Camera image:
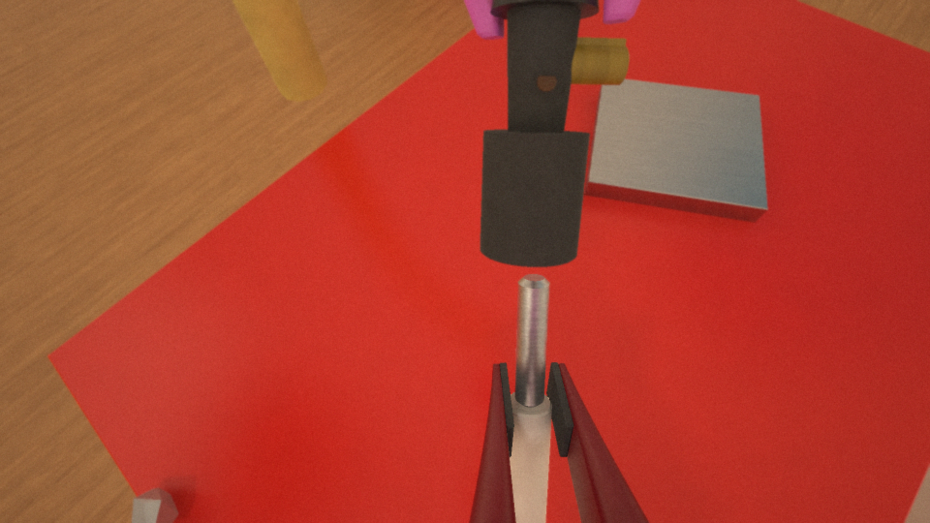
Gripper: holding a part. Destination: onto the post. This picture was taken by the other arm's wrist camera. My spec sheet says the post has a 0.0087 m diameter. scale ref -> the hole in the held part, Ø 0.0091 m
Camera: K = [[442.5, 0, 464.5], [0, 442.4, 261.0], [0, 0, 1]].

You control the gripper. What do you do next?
Shift the part 1.7 mm to the right and 23.5 mm further from the camera. Then slide it straight on.
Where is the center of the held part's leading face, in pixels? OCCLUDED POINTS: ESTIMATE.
(527, 251)
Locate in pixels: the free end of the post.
(534, 277)
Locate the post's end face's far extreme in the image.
(534, 274)
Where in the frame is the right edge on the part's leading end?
(576, 254)
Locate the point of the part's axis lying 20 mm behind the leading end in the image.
(534, 155)
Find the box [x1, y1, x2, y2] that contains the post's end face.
[523, 274, 544, 281]
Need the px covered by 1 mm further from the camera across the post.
1.3
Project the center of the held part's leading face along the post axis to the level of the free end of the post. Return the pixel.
(525, 313)
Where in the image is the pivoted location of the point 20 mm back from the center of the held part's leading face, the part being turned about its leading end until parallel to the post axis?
(530, 155)
